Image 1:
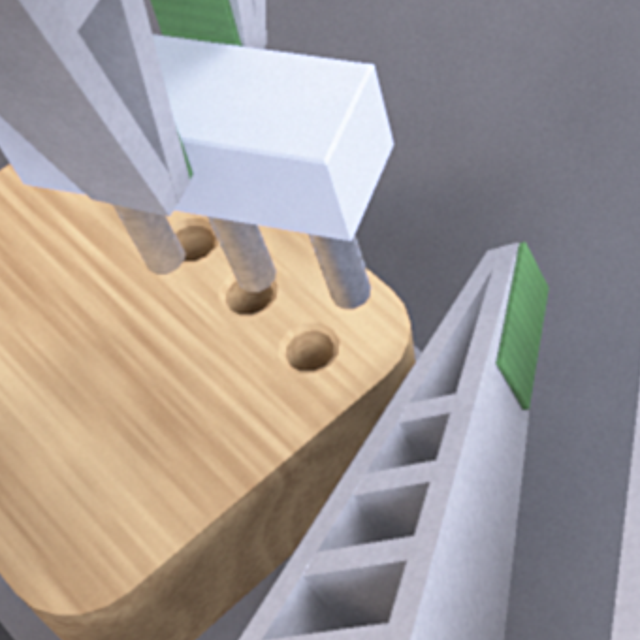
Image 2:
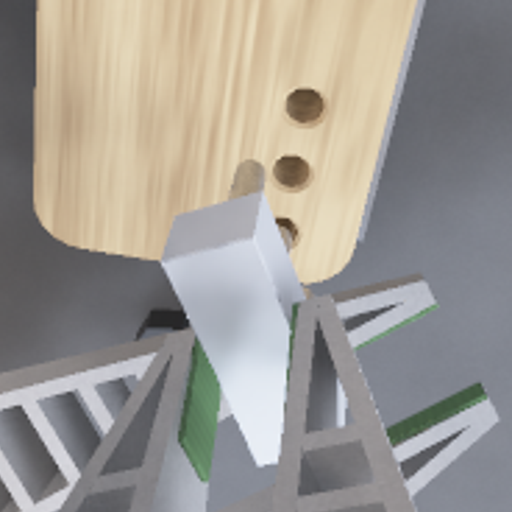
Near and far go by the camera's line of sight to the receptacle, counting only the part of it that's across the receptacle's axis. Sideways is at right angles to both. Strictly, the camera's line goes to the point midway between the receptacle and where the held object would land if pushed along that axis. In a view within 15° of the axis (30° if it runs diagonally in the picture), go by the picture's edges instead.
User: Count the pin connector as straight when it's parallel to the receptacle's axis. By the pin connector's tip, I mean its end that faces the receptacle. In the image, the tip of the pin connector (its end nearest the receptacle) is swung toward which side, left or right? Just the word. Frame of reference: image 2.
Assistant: right
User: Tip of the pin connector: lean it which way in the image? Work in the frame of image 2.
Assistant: Left
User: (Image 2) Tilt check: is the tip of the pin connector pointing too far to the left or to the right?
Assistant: right
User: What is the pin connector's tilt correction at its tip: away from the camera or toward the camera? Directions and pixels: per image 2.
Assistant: The tip needs 4° toward the camera.
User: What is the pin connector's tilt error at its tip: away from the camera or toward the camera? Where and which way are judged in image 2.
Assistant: The tip is off by 4° away from the camera.
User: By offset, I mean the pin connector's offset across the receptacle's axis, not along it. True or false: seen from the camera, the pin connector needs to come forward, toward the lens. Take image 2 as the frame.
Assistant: True
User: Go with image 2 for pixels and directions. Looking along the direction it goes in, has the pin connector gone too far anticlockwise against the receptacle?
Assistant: Yes
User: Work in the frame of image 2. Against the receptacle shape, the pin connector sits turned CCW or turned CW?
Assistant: CCW
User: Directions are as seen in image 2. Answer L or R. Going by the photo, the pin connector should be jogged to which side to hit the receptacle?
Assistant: R
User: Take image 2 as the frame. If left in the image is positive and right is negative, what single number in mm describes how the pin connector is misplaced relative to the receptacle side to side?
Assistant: +1.2 mm
